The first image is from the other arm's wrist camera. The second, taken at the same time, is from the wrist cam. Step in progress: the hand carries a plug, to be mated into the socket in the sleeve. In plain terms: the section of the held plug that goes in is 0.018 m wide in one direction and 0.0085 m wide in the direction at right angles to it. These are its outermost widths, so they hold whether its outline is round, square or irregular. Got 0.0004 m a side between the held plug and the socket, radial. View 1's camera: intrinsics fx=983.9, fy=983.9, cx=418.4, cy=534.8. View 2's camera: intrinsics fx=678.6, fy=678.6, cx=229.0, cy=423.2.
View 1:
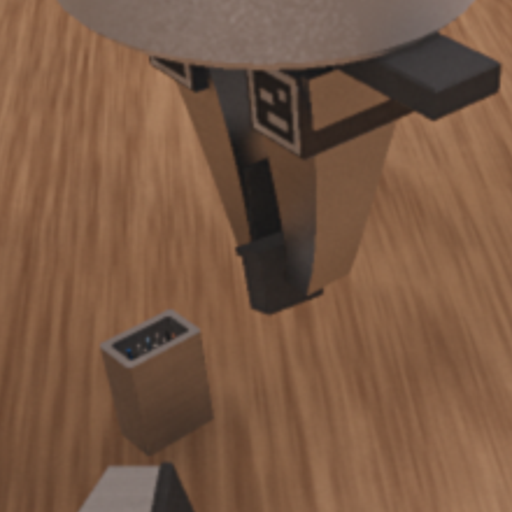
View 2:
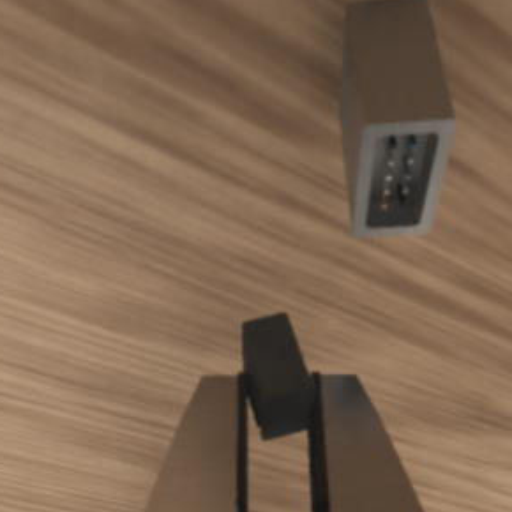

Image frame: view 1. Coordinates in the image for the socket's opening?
(150, 337)
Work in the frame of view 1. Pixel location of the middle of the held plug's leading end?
(287, 301)
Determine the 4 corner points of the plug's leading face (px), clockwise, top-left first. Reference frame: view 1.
(249, 309), (304, 288), (325, 294), (269, 316)
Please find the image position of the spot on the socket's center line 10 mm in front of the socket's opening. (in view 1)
(143, 305)
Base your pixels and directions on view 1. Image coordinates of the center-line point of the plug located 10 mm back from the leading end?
(281, 263)
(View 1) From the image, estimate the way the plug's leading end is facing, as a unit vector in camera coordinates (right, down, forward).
[0.08, 0.83, 0.56]
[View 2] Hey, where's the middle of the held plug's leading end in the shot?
(263, 341)
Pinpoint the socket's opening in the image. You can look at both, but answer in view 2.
(399, 184)
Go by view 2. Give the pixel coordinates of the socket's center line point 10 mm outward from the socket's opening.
(407, 231)
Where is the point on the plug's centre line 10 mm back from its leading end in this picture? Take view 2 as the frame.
(278, 386)
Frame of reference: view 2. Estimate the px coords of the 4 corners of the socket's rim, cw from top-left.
(376, 136), (440, 132), (419, 225), (364, 229)
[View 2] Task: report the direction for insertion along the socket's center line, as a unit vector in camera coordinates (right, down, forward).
[0.00, -0.88, 0.48]
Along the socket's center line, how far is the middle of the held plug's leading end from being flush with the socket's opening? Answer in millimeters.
9 mm
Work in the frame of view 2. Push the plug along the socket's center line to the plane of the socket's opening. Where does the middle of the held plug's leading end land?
(262, 301)
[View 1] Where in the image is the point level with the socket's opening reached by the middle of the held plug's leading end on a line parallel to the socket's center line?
(289, 332)
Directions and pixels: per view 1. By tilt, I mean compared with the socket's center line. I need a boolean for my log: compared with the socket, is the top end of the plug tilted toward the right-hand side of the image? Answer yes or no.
no
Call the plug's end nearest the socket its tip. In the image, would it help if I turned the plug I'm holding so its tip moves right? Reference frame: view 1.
No
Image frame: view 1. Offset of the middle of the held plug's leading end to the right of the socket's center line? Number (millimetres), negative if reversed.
36
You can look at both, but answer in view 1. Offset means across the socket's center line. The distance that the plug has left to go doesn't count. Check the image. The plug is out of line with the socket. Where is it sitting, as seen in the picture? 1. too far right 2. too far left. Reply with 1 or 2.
1
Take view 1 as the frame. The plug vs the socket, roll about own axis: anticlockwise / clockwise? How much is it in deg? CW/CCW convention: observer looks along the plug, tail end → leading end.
3° clockwise
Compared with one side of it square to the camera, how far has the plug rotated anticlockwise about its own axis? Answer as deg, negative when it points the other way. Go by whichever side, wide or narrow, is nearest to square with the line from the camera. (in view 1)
34
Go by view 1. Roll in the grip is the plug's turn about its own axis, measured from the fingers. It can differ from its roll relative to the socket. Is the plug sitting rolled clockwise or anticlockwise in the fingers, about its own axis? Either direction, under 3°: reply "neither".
neither
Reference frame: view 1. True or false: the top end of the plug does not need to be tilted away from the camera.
True
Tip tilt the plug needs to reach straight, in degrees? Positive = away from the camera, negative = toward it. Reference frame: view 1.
+16°
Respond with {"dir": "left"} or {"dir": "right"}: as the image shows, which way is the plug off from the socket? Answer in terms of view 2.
{"dir": "left"}
